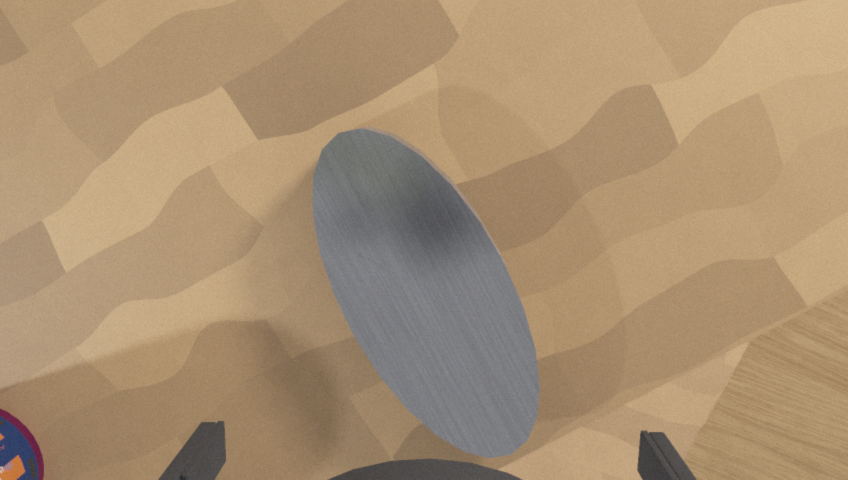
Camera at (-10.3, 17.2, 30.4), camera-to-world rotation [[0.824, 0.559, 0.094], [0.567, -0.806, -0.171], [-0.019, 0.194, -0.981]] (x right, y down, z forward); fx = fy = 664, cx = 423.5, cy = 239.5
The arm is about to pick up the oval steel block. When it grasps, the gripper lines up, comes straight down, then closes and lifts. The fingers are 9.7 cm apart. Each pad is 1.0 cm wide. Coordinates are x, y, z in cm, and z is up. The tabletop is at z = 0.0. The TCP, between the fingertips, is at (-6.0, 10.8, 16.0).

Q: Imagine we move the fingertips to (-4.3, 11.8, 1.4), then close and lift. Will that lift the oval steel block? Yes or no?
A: No

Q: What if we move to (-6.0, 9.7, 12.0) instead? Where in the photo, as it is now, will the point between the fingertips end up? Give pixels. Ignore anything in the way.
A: (411, 406)

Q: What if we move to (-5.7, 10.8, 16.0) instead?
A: (439, 450)

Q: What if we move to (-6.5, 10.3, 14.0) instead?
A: (406, 411)

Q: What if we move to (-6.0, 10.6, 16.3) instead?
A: (427, 455)

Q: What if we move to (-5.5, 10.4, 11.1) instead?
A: (437, 383)
